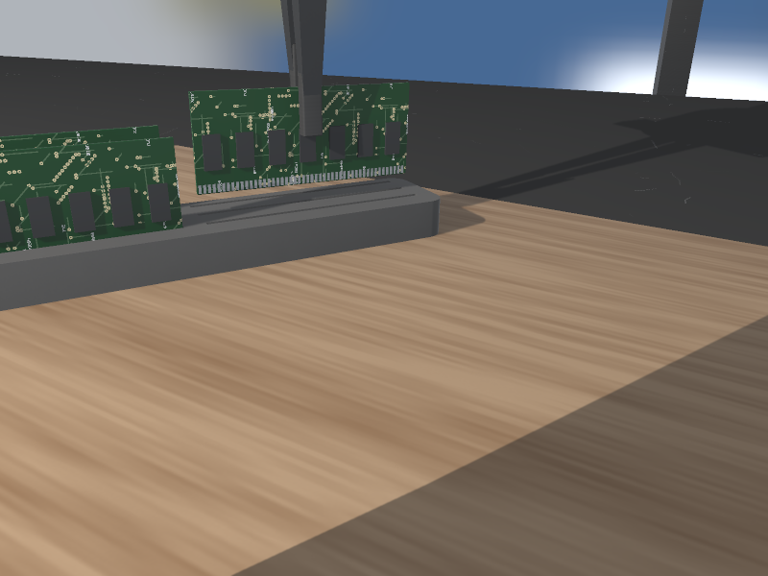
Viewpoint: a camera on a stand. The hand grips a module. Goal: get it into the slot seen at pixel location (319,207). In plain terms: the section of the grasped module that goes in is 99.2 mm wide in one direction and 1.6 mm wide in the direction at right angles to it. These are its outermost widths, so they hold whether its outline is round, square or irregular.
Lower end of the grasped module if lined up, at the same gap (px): (318,189)

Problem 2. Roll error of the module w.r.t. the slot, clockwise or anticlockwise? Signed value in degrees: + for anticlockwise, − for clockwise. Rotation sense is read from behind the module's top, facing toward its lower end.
-1
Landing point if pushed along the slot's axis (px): (308,200)
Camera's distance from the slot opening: 30.8 cm
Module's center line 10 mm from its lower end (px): (307,160)

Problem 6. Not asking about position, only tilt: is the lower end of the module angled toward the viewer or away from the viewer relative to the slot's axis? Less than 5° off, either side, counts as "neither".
neither

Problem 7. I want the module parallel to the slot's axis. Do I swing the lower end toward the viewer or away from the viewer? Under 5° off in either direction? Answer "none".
none
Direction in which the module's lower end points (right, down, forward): [-0.03, 0.91, 0.41]
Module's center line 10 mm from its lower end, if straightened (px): (307,160)
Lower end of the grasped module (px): (308,183)

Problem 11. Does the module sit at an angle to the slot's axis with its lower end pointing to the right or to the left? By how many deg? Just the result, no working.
Left, 1°

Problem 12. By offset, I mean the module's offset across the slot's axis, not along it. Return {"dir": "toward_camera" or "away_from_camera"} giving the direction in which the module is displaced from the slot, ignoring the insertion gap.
{"dir": "away_from_camera"}

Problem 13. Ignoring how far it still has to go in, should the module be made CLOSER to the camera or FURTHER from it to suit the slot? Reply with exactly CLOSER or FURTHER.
CLOSER
